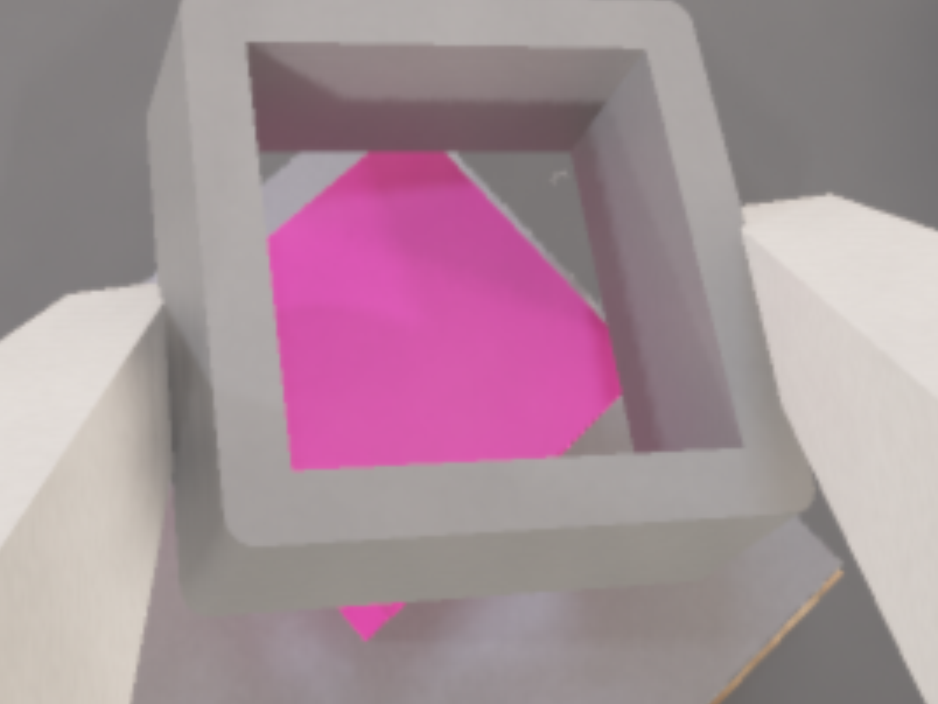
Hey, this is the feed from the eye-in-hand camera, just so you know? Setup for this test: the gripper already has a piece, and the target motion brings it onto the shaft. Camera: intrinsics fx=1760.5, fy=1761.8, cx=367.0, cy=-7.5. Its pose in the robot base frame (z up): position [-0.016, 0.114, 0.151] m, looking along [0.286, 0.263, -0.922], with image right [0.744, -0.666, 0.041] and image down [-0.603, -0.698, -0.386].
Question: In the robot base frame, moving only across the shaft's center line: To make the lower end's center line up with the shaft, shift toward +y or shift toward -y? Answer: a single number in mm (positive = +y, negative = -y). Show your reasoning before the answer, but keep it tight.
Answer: Move to the right ≈ -0.8 mm, along [0.75, -0.67, 0.00]
Move toward the bottom of the picture ≈ -0.4 mm, along [-0.67, -0.75, 0.00]
y: -0.8 × -0.67 + -0.4 × -0.75 = 0.8 mm
So: +0.8

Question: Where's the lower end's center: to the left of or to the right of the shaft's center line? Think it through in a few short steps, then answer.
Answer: Lower end at x=420, y=332, shaft at x=399, y=352
Gap along the axis ≈ 8.5 mm
Pushed straight on, it lands at x=411, y=359
Its miss has a component of 11.9 px to the right
Scale that way ≈ 15.05 px/mm
Offset = 11.9 / 15.05 = 0.8 mm
So: Right

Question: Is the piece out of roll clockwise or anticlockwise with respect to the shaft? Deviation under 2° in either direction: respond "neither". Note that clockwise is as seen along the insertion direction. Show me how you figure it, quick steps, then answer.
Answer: Across its lower end, its midline runs from x=161, y=339 to x=659, y=325
Matched to the shaft, that would run from x=225, y=495 to x=587, y=193
So it's rolled about 36° clockwise
So: Clockwise

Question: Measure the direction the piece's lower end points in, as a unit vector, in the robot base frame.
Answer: [-0.28, 0.00, -0.96]

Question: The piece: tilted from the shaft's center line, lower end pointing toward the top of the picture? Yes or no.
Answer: No

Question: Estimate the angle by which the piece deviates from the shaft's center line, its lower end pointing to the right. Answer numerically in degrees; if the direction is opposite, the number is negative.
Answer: -12

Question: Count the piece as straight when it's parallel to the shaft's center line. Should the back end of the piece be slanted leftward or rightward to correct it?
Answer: It should be slanted leftward.

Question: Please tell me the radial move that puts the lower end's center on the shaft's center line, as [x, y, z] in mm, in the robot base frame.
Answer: [-0.3, 0.9, 0.0]

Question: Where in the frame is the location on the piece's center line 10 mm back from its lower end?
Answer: x=467, y=265

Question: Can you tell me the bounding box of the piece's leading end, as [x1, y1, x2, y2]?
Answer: [144, 101, 718, 620]

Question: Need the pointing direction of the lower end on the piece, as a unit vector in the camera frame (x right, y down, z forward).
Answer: [-0.25, 0.54, 0.81]

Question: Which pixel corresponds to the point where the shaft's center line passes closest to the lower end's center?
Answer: x=407, y=325

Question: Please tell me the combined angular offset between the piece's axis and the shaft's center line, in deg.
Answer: 16°
